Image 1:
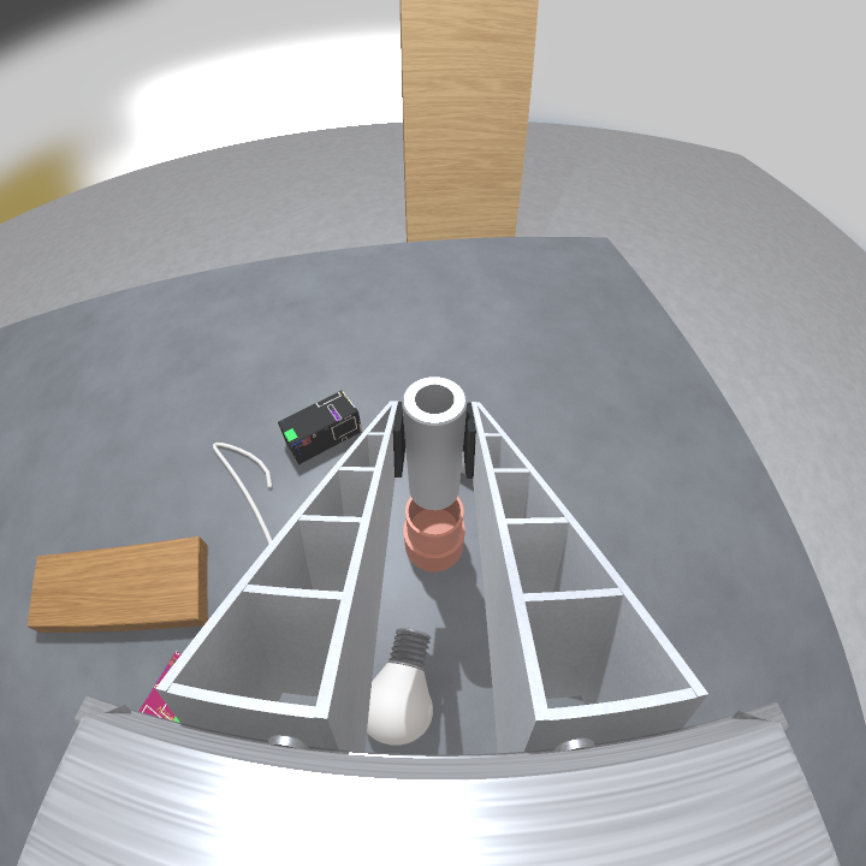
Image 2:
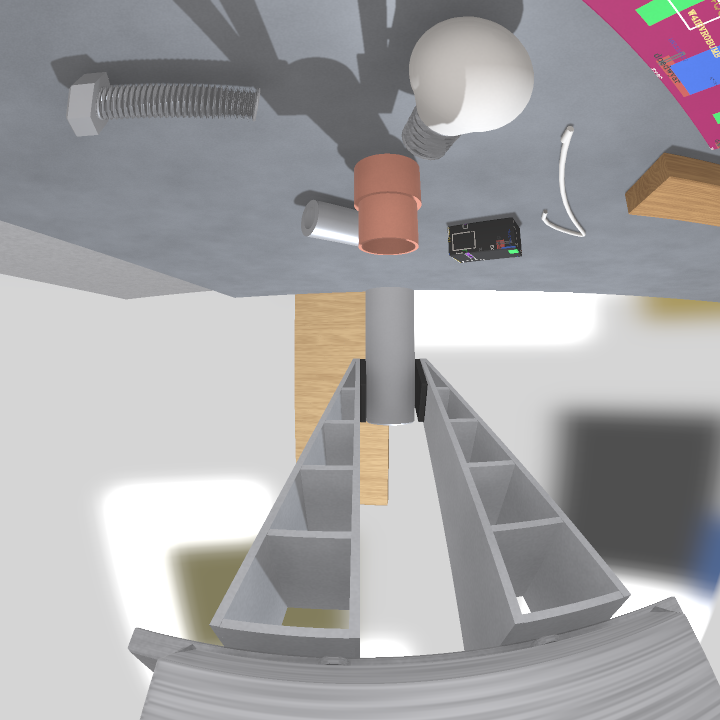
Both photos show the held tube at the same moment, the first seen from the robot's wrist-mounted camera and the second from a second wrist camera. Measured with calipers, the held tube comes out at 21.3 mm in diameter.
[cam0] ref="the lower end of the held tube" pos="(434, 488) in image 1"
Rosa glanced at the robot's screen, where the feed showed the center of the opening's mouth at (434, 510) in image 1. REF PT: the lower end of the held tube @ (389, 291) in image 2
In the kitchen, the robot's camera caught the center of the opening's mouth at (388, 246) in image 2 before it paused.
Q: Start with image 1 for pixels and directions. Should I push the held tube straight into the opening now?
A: Yes. It's lined up and straight, so guide it straight in.
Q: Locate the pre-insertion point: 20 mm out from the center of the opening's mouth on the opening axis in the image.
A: (434, 488)
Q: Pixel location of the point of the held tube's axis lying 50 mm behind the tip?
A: (434, 412)
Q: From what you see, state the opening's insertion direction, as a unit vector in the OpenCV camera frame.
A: [0.00, 0.61, 0.79]
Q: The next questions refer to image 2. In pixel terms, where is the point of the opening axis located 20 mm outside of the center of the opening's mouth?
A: (389, 290)
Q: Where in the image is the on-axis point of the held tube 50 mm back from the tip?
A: (390, 406)
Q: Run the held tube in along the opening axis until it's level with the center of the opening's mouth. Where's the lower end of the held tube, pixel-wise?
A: (389, 247)
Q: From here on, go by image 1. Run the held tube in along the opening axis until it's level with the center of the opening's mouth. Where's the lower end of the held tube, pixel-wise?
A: (434, 510)
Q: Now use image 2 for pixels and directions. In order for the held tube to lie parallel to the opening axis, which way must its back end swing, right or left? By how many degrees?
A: Left, 0.2°
